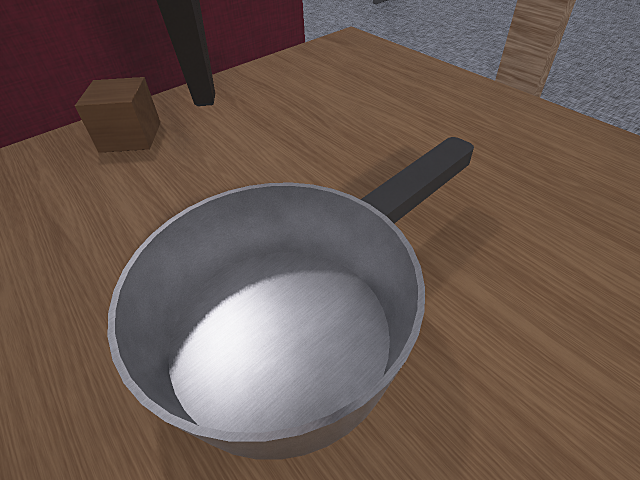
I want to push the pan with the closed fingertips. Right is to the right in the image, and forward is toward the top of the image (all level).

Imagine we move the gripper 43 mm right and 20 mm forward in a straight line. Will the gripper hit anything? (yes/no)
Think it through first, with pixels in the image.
Path of the gripper's tip: (206, 102) to (319, 75)
Height above the table: 156 mm to 156 mm
Nothing is in the way.
Answer: no
